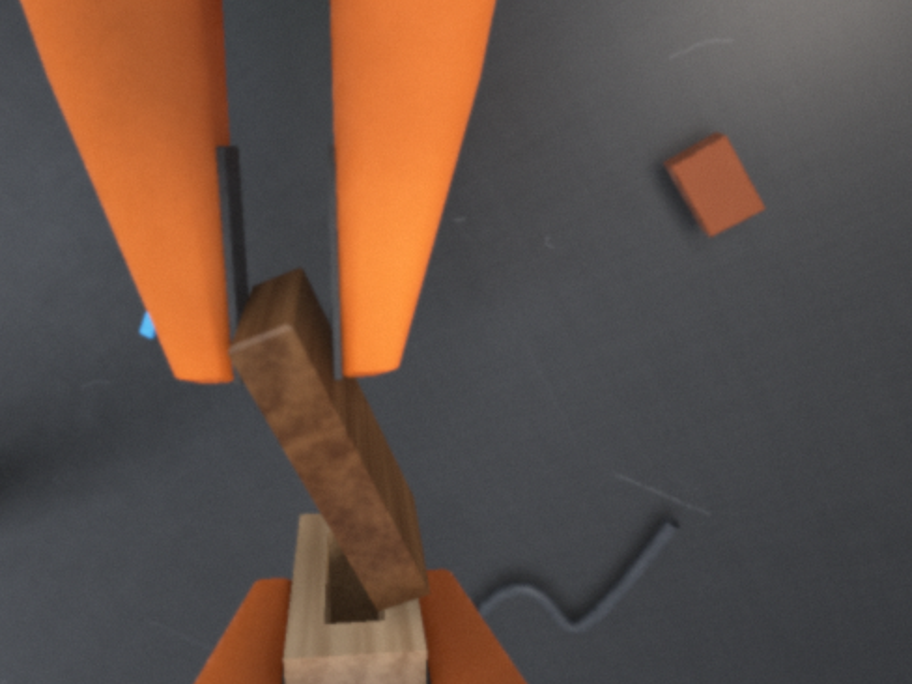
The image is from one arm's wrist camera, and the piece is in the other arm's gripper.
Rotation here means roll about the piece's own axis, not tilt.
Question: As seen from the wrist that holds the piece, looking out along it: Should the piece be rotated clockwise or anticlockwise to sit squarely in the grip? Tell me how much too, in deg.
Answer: 1 degree anticlockwise
